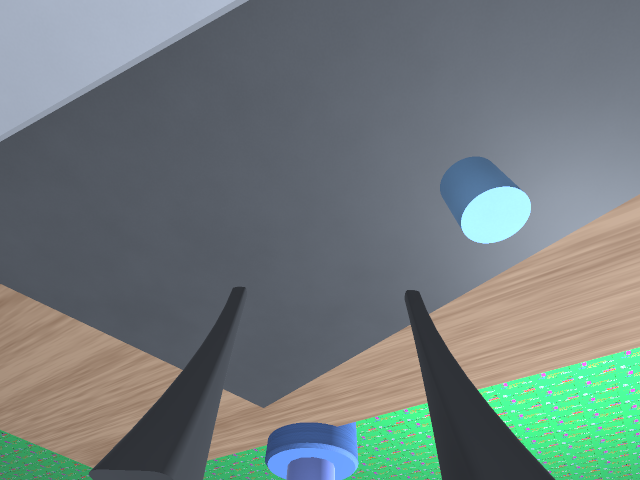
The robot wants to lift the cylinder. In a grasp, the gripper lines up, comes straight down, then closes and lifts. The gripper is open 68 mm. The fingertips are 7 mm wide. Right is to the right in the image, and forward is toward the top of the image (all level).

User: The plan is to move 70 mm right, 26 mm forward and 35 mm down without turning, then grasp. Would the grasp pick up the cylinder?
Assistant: Yes

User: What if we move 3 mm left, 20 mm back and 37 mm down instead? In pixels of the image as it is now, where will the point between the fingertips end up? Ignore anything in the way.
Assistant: (320, 271)

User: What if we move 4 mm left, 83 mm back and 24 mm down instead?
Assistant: (318, 359)

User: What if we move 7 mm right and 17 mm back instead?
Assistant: (340, 320)

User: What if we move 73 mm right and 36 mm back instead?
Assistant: (472, 348)

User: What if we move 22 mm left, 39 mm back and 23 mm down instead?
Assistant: (285, 313)
